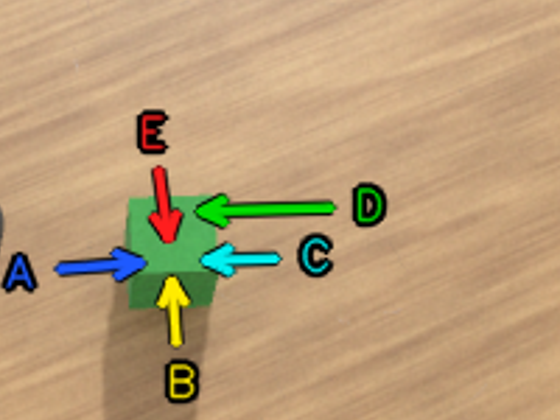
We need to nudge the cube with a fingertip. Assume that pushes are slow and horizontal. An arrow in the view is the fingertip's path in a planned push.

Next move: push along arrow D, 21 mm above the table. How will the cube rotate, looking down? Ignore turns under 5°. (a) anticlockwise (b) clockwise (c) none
a
